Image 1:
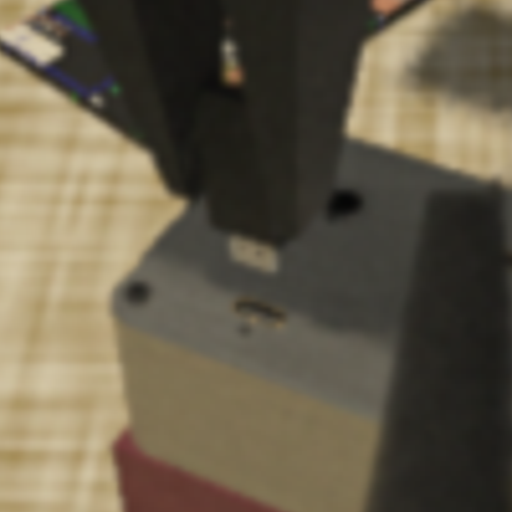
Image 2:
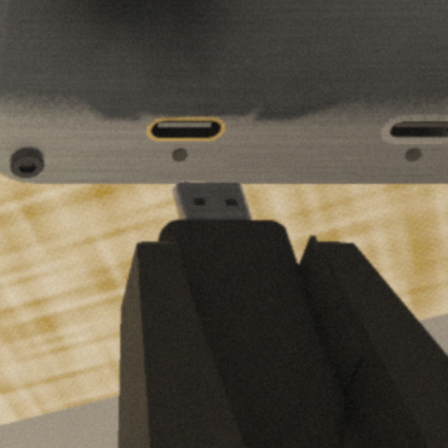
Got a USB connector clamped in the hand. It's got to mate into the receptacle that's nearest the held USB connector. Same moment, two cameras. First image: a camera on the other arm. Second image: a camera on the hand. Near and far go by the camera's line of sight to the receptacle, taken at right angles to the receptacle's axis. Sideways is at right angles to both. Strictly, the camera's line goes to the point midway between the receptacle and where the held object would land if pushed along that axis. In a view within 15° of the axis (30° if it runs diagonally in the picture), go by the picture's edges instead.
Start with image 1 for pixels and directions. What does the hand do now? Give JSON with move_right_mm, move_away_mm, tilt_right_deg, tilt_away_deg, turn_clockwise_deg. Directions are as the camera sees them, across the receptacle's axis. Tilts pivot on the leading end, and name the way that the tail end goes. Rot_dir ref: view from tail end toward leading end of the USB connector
{"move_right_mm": -0.4, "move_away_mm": -0.5, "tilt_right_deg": 2, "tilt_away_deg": 1, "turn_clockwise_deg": 0}
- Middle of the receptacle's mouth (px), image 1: x=259, y=312
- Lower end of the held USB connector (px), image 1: x=256, y=260
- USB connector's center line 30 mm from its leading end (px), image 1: x=236, y=118
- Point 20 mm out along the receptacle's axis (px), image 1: x=250, y=220
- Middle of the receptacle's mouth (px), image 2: x=185, y=129
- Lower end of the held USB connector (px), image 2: x=206, y=187
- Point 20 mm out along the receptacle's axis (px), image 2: x=224, y=250
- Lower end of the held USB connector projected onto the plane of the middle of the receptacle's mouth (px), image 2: x=187, y=125
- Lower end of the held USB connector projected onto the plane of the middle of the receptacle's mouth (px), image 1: x=261, y=309
